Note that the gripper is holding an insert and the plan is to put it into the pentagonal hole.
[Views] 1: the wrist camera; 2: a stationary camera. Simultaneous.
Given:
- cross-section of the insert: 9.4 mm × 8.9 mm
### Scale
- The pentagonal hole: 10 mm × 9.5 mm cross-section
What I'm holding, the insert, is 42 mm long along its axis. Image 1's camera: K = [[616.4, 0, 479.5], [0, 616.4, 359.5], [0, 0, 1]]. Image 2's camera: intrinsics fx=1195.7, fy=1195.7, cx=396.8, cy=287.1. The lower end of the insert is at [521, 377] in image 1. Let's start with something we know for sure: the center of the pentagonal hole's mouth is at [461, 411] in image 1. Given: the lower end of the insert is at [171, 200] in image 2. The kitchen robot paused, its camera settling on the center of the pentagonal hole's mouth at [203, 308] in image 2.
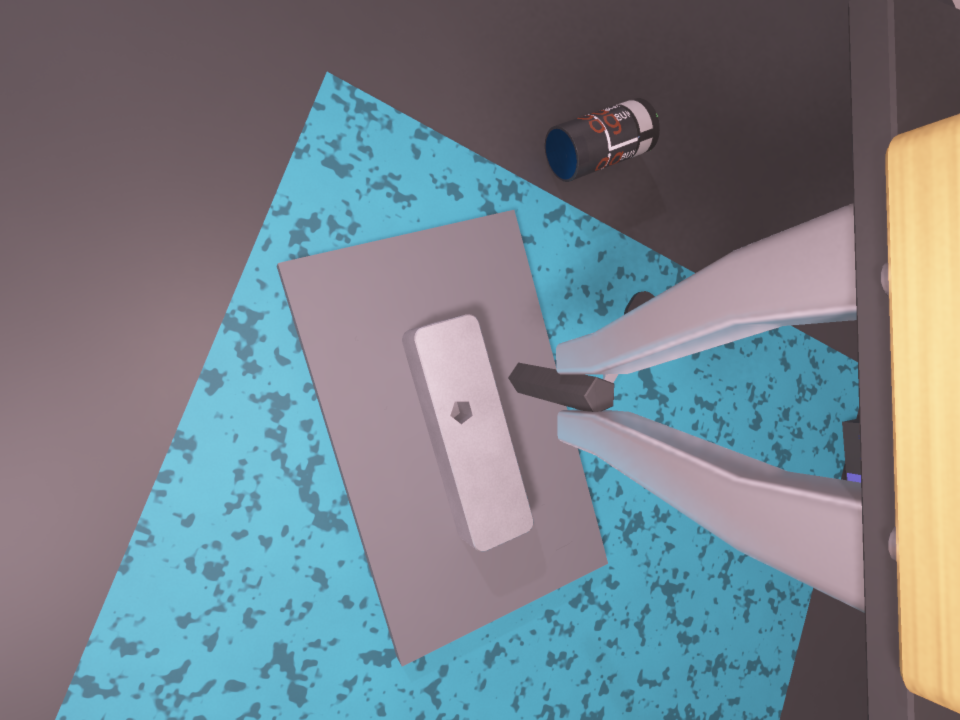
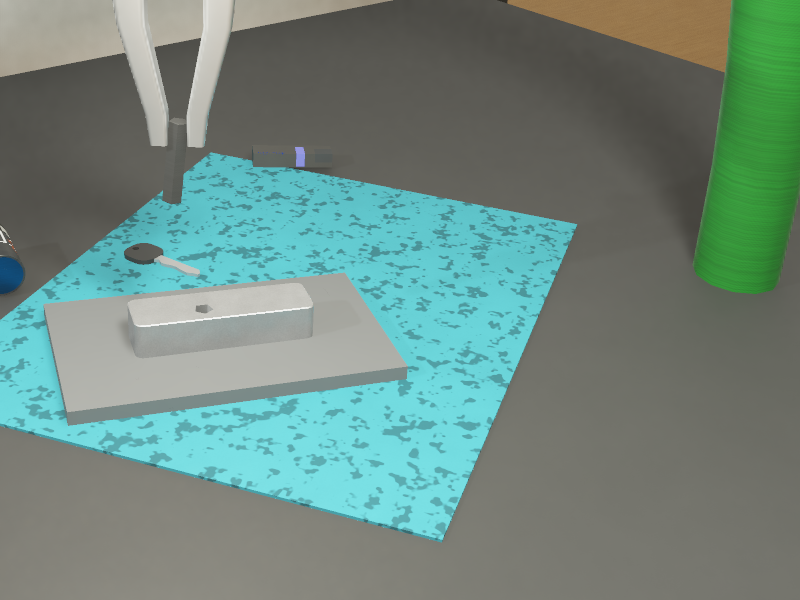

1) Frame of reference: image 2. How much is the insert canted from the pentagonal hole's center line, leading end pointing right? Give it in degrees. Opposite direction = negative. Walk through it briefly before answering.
Leading end at [171, 200]
30 mm back along its center line: [176, 144]
If it were straight, that would be at [171, 145]
The difference has a component of 5.8 px right
At about 2.08 px/mm, that's 5.8 / 2.08 = 2.8 mm
Its tail end leans asin(2.8 / 30) = 5° that way, so its leading end points left
Final answer: -5

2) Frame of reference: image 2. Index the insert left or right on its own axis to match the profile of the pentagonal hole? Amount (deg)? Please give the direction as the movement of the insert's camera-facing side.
16 deg right

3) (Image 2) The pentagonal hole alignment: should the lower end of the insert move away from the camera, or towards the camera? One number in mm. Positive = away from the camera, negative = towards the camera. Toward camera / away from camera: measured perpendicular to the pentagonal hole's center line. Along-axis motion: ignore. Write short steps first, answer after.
Image 2: leading end at [171, 200], pentagonal hole at [203, 308]
Image 1: leading end at [521, 377], pentagonal hole at [461, 411]
Let g be the gap along the axis, d the offset away from image 2's camera, and s the offset to the right in image 2
s ≈ -15.6 mm
In image 2 it looks 54.2 mm out along the axis: 0.87 g + 0.5 d + 0.01 s = 54.2
In image 1 it looks 16.2 mm out along the axis: 0.36 g + 0.89 d + 0.28 s = 16.2
Solving: g = 64.1 mm, d = -2.8 mm
Final answer: +2.8
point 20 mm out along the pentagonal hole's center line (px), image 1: [480, 415]
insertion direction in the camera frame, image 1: [-0.38, 0.01, 0.93]
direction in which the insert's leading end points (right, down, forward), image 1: [-0.41, -0.08, 0.91]
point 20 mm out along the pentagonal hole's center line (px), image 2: [203, 275]
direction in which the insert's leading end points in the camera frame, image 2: [-0.16, 0.88, 0.44]
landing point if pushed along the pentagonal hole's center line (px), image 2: [173, 311]
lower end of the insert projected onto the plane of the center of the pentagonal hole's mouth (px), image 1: [452, 374]

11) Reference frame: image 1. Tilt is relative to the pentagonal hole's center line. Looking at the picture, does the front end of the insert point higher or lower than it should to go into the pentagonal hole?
higher

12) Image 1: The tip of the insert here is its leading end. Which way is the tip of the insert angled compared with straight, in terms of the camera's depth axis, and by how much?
Toward the camera, 3°

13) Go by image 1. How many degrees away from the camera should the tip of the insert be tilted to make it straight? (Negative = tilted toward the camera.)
3°
